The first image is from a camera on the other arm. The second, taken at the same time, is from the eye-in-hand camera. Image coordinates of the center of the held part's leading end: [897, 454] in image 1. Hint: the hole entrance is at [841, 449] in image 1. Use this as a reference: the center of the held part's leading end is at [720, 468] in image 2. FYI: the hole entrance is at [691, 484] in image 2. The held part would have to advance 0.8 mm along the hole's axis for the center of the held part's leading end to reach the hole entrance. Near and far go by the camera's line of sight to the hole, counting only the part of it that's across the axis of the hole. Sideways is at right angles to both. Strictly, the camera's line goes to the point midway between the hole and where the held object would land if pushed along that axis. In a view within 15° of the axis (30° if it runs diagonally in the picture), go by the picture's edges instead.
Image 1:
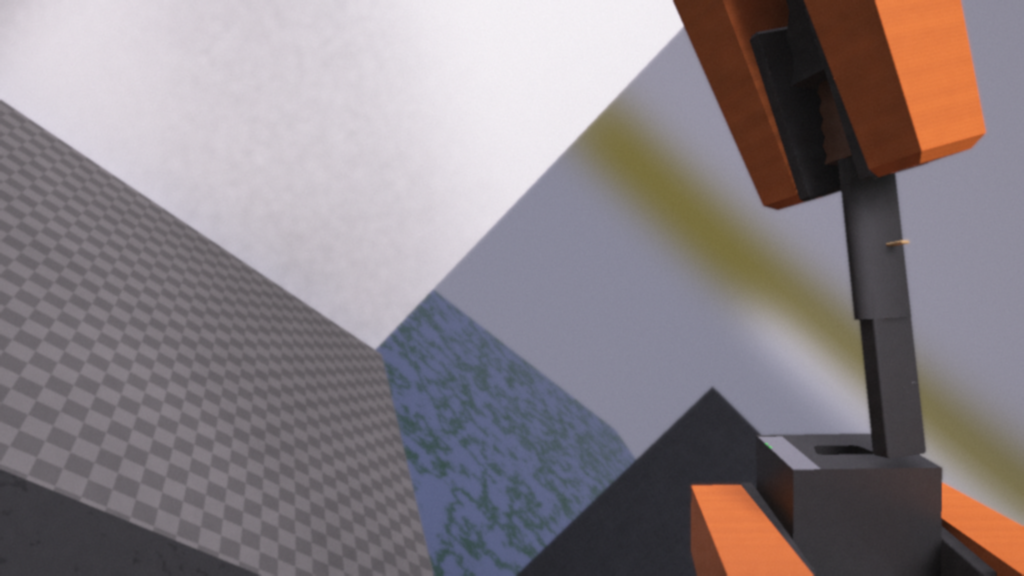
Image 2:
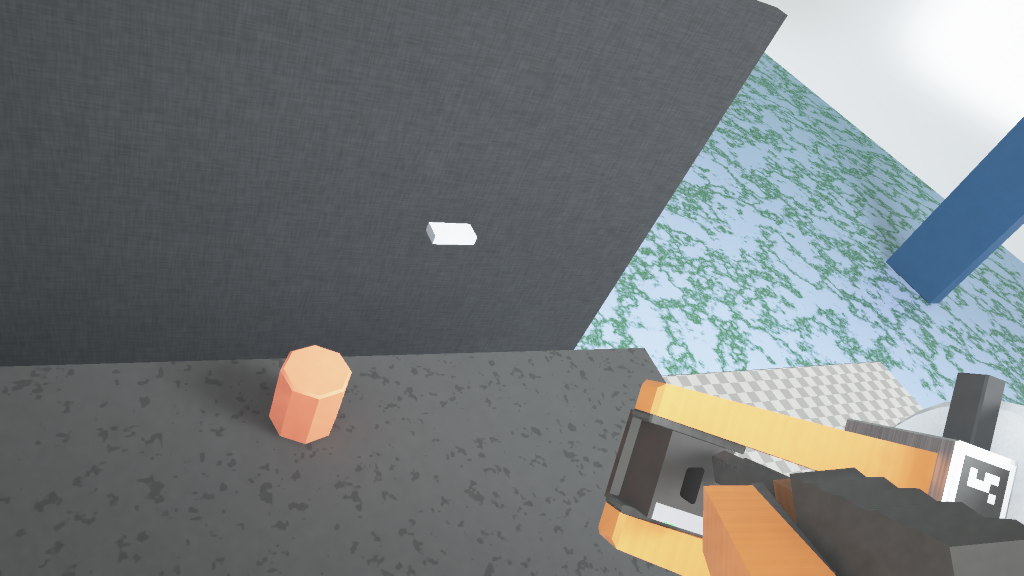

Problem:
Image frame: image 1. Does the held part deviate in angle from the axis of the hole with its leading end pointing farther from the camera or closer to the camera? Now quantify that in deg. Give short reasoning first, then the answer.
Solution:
If it were straight, the held part would be seen about 73° from end-on
It's seen about 82° from end-on
Its tail end leans 82 - 73 = 9° farther from the camera, so its leading end points closer to the camera
So: Closer, 9°
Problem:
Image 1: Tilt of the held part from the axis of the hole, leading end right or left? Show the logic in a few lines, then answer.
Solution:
Leading end at [897, 454]
30 mm back along its center line: [871, 212]
If it were straight, that would be at [900, 206]
The difference has a component of 27.7 px left
At about 9.34 px/mm, that's 27.7 / 9.34 = 3.0 mm
Its tail end leans asin(3.0 / 30) = 6° that way, so its leading end points right
So: Right
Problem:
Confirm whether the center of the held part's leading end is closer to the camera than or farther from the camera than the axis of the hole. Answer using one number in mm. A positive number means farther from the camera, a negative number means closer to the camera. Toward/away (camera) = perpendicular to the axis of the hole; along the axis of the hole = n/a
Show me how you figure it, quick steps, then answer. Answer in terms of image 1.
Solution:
Image 1: leading end at [897, 454], hole at [841, 449]
Image 2: leading end at [720, 468], hole at [691, 484]
Let g be the gap along the axis, d the offset away from image 1's camera, and s the offset to the right in image 1
s ≈ 6.2 mm
In image 1 it looks 0.2 mm out along the axis: 0.96 g + 0.29 d - 0.01 s = 0.2
In image 2 it looks 3.6 mm out along the axis: 0.44 g - 0.86 d + 0.27 s = 3.6
Solving: g = 0.8 mm, d = -1.8 mm
So: -1.8
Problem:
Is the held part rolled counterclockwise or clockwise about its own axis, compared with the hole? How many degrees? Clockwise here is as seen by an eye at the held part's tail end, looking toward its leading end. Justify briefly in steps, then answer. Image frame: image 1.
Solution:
Across its leading end, its midline runs from [886, 452] to [908, 455]
Matched to the hole, that would run from [891, 452] to [904, 456]
So it's rolled about 24° counterclockwise
So: Counterclockwise, 24°
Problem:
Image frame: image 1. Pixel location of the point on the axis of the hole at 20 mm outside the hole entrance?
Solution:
[842, 295]
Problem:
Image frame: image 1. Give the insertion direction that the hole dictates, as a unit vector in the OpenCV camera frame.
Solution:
[0.03, 1.00, 0.07]
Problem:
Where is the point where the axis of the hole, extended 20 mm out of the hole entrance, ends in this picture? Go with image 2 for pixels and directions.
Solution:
[742, 510]
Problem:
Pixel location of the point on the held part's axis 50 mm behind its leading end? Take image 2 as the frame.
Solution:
[839, 533]
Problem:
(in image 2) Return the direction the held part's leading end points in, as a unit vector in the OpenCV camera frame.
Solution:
[0.02, 0.12, 0.99]
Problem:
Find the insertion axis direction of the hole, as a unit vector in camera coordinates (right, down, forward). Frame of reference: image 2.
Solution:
[-0.16, 0.09, 0.98]
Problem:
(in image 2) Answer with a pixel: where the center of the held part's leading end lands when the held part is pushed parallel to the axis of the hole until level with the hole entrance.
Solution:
[718, 467]
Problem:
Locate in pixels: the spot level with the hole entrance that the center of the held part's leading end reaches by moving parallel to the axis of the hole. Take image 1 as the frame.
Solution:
[897, 461]
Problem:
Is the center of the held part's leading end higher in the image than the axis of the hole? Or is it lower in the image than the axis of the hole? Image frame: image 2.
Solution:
Higher
